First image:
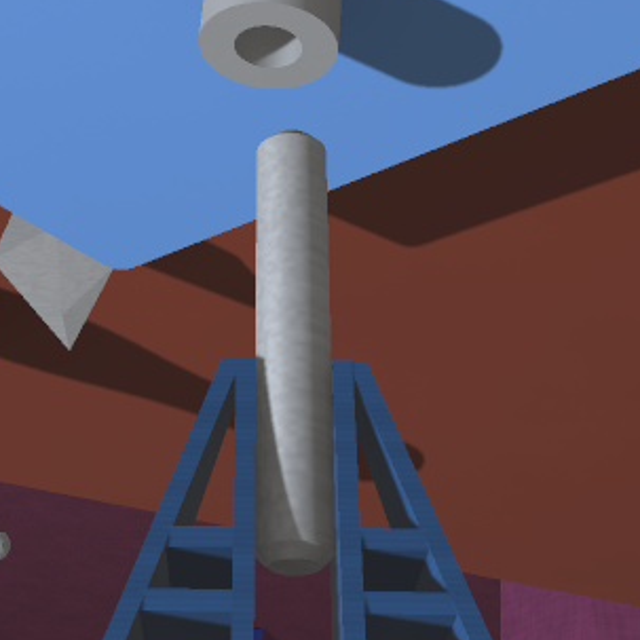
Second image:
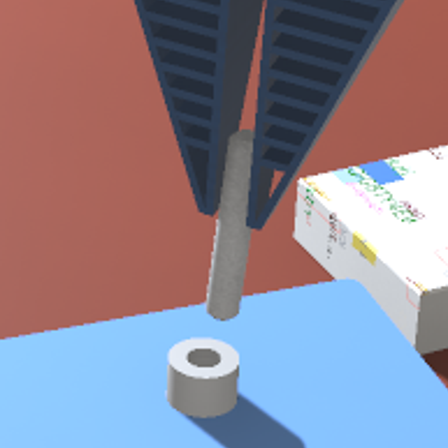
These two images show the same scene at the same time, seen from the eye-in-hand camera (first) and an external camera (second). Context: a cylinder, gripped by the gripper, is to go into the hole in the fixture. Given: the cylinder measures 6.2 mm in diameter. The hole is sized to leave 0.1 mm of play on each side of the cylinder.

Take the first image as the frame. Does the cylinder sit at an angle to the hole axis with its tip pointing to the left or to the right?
left
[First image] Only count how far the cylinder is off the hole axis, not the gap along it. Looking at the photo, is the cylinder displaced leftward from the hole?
No
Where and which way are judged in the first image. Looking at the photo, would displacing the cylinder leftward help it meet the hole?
Yes
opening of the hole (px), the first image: [268, 47]
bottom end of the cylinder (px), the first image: [291, 142]
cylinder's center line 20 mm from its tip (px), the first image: [292, 344]
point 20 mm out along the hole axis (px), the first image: [249, 230]
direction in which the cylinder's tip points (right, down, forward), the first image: [0.01, -0.83, 0.55]
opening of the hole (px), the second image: [203, 357]
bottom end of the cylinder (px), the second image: [221, 314]
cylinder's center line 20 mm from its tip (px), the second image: [234, 223]
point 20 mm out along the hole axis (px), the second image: [208, 267]
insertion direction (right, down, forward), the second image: [0.03, 0.84, 0.55]
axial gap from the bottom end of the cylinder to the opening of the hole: 10.6 mm
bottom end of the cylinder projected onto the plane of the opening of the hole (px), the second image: [218, 361]
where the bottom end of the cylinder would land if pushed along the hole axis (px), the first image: [299, 49]
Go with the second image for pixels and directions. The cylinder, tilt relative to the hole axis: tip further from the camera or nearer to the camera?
further
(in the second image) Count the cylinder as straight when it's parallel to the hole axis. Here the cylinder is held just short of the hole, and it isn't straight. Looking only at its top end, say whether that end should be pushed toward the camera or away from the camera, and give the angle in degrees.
Away from the camera, 2°
